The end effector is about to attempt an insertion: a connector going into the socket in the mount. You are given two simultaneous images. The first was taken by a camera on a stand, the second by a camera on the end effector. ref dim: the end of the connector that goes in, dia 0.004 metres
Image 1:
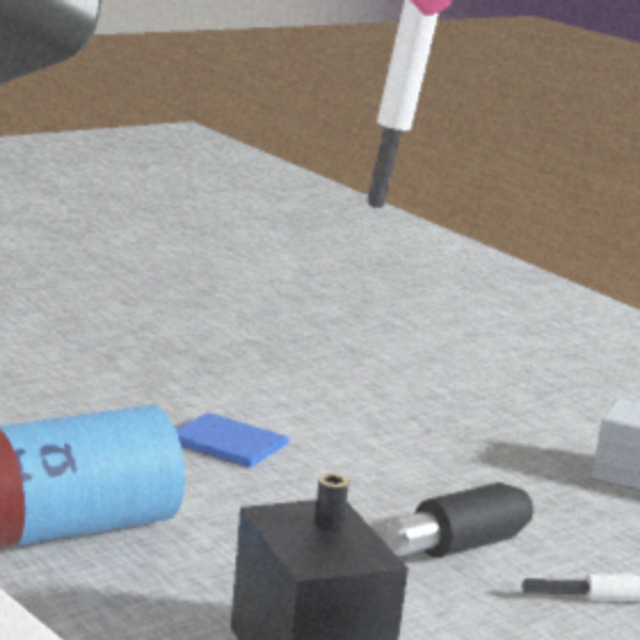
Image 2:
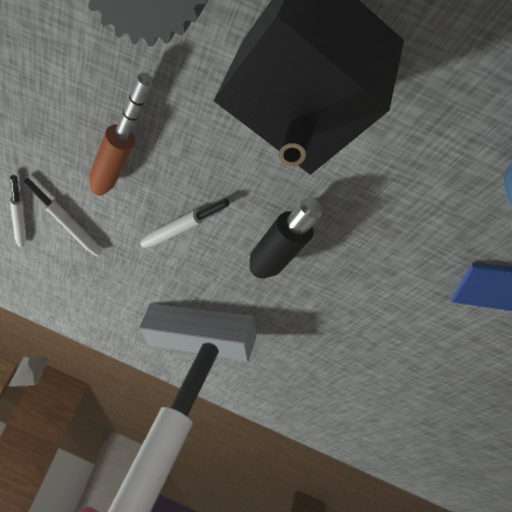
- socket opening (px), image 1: (333, 480)
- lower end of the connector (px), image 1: (374, 206)
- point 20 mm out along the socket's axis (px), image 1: (342, 402)
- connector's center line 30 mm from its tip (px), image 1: (407, 67)
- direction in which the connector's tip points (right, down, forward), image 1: [-0.18, 0.85, 0.49]
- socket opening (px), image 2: (291, 155)
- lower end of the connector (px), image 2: (211, 346)
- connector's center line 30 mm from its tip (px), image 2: (150, 468)
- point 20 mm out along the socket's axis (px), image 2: (275, 203)
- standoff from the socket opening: 67.0 mm
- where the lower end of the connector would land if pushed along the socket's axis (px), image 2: (280, 151)
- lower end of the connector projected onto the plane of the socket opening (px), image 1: (343, 484)

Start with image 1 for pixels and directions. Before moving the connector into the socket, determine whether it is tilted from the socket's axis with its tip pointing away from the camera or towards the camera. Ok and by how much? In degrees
away, 1°

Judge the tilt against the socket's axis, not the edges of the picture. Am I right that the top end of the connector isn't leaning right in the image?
No

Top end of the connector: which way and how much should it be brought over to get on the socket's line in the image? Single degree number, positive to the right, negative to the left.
-7°

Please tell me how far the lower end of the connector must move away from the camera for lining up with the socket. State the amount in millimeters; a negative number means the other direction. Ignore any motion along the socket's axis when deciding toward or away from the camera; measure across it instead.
+2.1

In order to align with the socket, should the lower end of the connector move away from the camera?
yes
